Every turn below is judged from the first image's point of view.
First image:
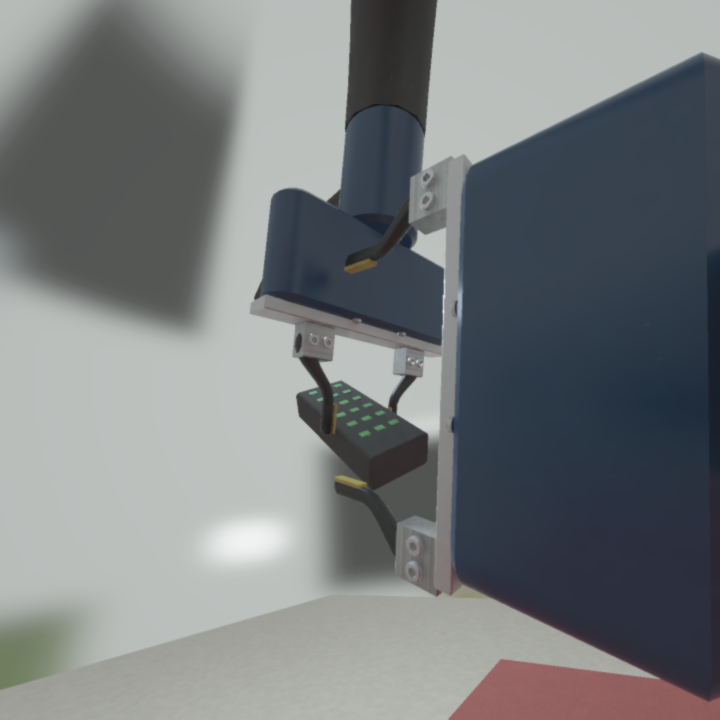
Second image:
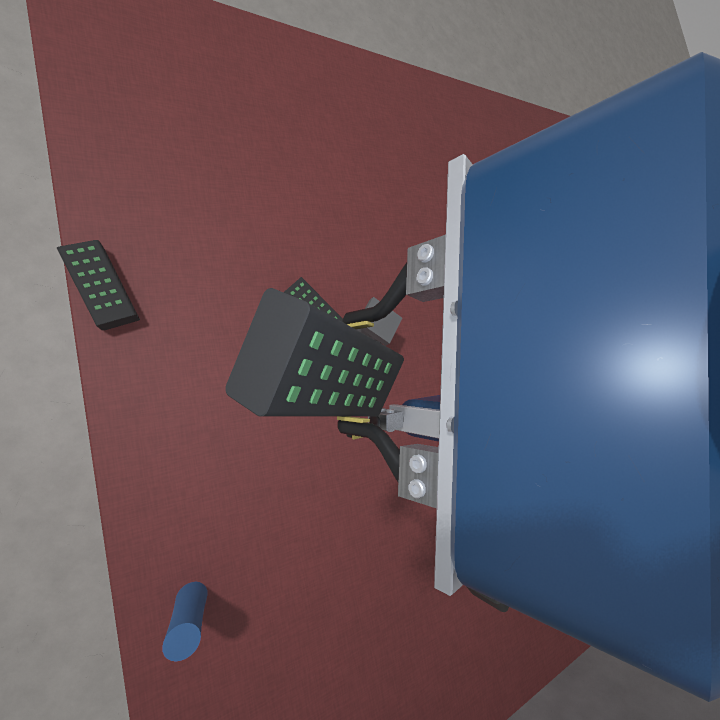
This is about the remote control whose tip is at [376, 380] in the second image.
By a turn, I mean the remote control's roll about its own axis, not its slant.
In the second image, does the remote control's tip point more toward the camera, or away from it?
away

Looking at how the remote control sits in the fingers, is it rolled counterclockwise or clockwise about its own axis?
counterclockwise

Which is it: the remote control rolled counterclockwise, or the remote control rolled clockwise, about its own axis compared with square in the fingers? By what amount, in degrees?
counterclockwise, 22.6°
